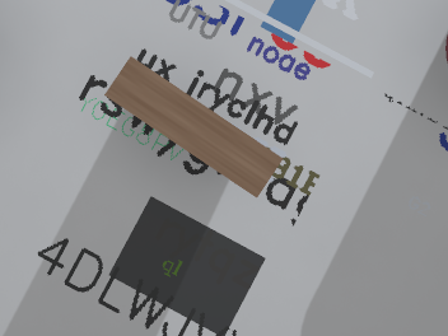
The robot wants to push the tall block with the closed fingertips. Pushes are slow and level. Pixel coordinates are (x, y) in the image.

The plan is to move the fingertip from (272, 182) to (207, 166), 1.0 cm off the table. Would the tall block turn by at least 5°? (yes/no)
yes
